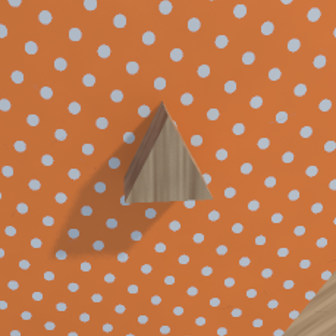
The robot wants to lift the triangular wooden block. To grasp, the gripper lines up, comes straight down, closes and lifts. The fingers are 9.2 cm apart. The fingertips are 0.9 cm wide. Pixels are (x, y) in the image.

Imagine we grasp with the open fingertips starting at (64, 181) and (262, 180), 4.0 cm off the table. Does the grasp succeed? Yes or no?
No
